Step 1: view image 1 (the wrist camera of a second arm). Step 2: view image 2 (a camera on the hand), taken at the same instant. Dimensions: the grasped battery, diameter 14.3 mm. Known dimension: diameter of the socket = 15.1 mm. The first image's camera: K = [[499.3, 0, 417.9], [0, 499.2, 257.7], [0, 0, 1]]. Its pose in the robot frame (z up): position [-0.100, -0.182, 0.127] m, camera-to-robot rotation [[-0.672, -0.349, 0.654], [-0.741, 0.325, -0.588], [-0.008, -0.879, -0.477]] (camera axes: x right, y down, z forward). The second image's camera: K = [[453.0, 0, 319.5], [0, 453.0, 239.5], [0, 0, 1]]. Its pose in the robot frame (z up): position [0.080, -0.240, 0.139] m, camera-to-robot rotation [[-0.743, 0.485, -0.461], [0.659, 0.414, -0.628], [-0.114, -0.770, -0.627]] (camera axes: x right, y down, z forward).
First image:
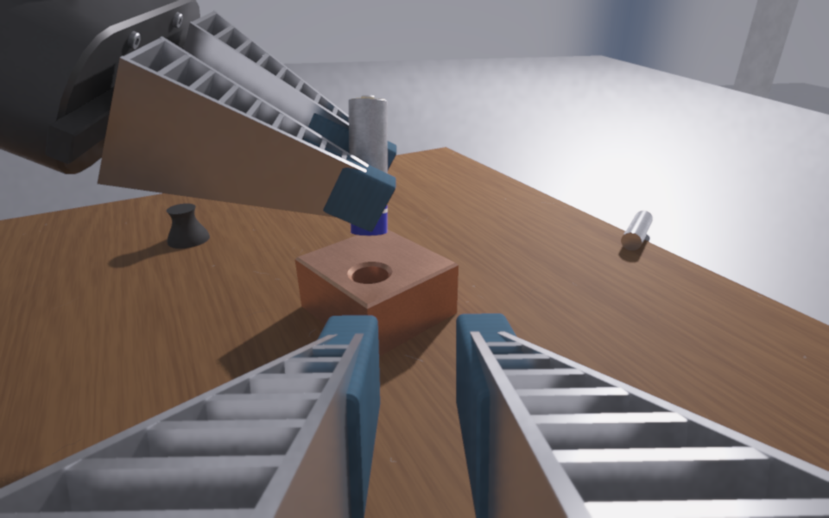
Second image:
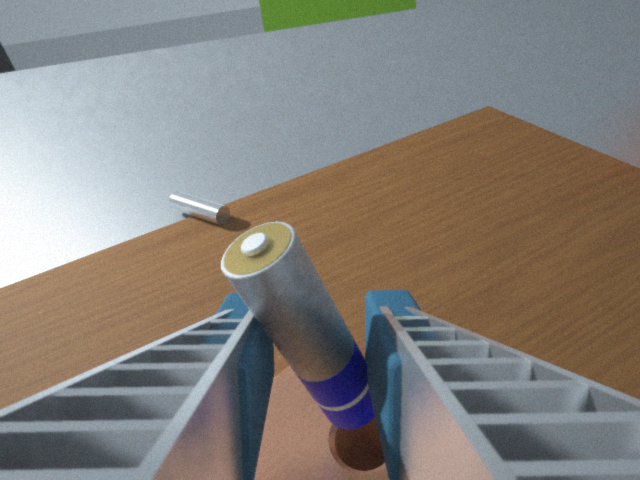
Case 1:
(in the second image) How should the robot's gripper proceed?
Tilt the grasped battery's rear end 15° to the right and 2° nearer to the camera, pivoting on its leading end. Shift the grasped battery 1.3 mm to the right. Then push it straight in.
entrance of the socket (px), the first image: x=370, y=272
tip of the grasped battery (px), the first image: x=368, y=233
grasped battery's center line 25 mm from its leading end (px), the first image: x=368, y=168
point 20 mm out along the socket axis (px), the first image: x=367, y=227
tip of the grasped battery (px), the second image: x=353, y=401
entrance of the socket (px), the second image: x=363, y=438
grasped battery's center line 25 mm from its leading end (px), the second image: x=312, y=336
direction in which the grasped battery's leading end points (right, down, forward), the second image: [0.38, 0.73, 0.57]
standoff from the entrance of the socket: 16.9 mm
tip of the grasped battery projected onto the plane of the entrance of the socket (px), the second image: x=357, y=437
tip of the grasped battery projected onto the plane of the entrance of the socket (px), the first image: x=371, y=270
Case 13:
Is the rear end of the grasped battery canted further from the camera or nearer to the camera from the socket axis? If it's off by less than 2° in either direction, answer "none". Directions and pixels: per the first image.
further
